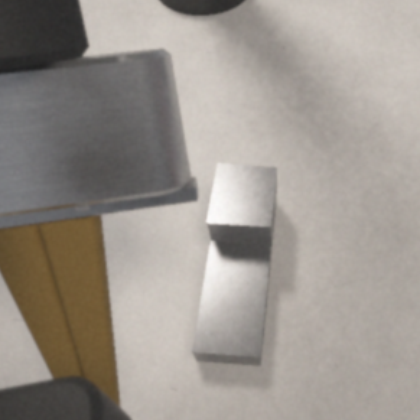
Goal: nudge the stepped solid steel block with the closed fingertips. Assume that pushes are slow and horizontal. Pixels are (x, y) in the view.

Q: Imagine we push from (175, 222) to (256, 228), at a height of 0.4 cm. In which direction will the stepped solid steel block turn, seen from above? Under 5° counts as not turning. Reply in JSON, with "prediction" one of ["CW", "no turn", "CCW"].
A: {"prediction": "CW"}
